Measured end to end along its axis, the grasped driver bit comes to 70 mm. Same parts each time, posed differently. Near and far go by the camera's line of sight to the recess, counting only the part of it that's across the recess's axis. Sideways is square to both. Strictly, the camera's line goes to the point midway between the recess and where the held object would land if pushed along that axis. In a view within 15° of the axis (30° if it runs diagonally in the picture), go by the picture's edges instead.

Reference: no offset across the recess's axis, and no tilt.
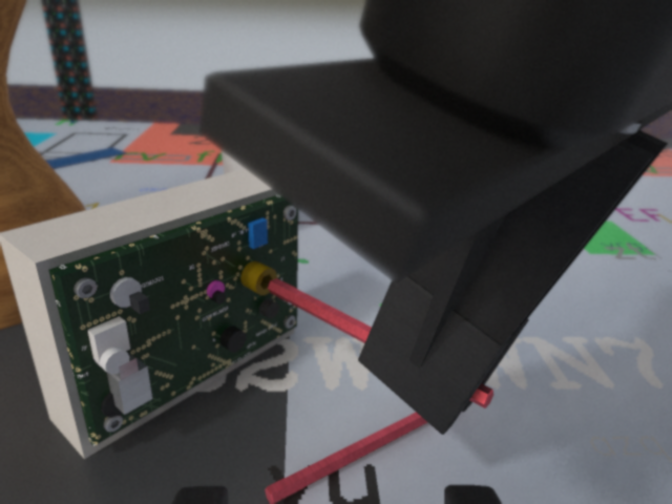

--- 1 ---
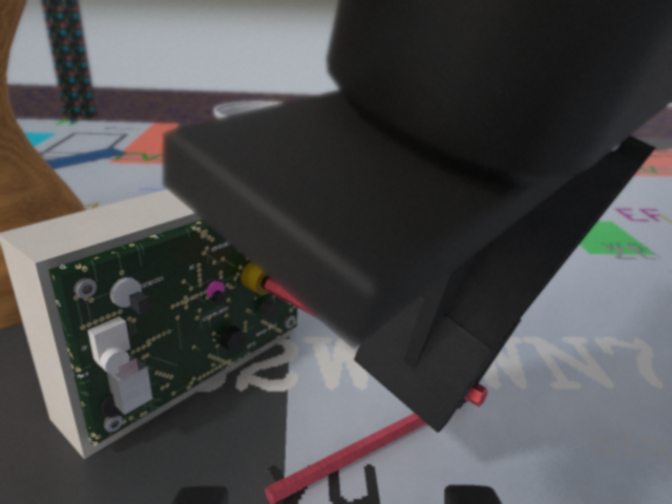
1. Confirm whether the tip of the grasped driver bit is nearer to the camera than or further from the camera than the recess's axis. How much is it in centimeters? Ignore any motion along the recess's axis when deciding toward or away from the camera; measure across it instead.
0.01 cm further
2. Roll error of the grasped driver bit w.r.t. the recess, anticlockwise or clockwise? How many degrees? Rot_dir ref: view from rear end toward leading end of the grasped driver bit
0 deg
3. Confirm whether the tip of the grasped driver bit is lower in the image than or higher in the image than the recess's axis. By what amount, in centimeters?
0.01 cm lower
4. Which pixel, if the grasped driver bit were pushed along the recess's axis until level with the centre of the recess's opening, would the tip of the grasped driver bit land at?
(266, 282)
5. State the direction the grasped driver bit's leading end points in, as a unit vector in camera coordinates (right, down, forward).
[-0.76, -0.33, 0.56]

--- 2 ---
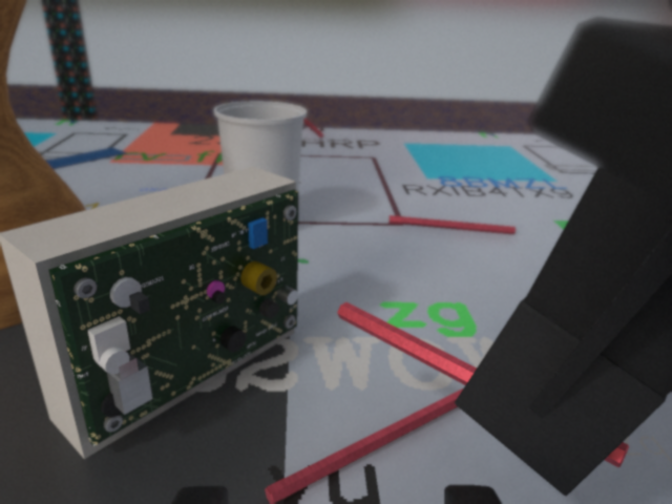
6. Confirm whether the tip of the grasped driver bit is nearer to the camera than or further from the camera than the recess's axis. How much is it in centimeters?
0.24 cm nearer
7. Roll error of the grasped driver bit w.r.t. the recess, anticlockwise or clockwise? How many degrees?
3 deg clockwise
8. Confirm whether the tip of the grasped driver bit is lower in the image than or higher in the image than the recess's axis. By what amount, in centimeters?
0.29 cm higher
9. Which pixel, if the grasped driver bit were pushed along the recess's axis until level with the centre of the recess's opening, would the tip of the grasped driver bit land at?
(266, 271)
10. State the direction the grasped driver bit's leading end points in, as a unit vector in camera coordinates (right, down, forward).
[-0.75, -0.33, 0.58]

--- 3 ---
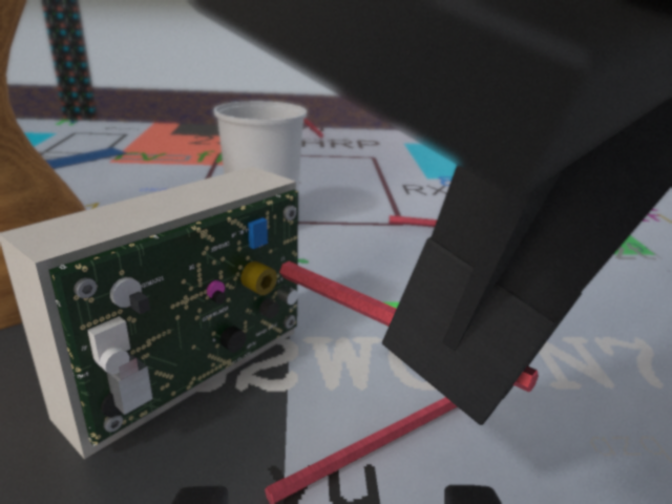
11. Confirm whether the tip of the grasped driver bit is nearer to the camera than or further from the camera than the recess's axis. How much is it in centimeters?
0.94 cm nearer
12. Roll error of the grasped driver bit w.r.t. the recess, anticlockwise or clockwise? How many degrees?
2 deg anticlockwise
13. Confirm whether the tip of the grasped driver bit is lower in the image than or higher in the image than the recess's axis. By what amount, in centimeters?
0.57 cm higher
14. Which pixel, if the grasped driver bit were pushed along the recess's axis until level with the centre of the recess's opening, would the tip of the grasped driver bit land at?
(256, 255)
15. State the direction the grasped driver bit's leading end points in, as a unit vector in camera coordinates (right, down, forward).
[-0.75, -0.29, 0.60]

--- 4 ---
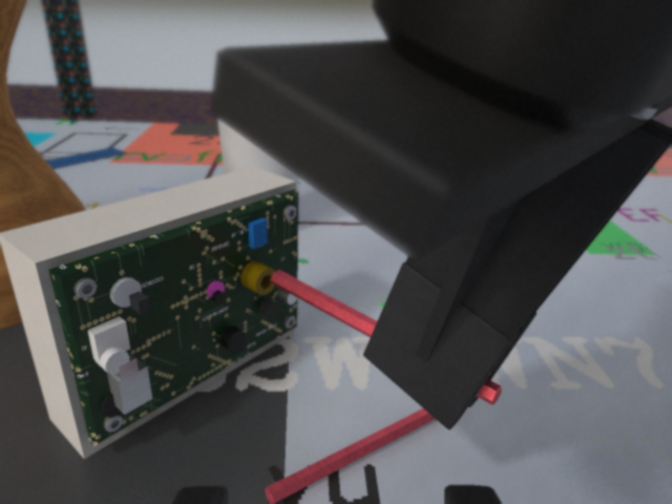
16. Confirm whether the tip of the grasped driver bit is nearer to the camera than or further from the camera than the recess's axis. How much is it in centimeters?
0.23 cm nearer
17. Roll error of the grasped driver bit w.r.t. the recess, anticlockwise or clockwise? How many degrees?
0 deg
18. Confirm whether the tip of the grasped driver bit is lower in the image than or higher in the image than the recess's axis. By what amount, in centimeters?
0.26 cm higher
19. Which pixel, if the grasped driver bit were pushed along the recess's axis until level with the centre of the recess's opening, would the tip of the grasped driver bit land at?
(266, 271)
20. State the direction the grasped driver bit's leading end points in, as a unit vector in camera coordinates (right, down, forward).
[-0.76, -0.35, 0.55]
